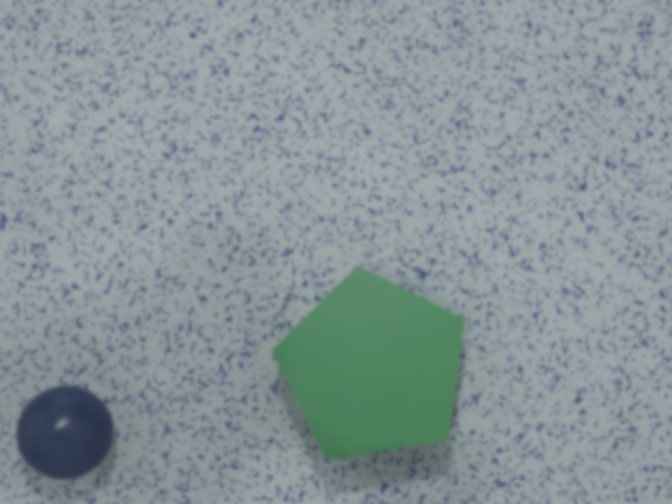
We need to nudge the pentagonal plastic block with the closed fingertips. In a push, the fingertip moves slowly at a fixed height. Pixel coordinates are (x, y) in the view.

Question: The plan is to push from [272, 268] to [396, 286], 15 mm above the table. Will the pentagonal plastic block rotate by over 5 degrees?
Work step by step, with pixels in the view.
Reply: In the view, it goes mostly right.
The center of mass is at [373, 369].
The push's line passes above the center of mass.
Pushing right, above the center of mass, turns it clockwise.
Answer: Yes
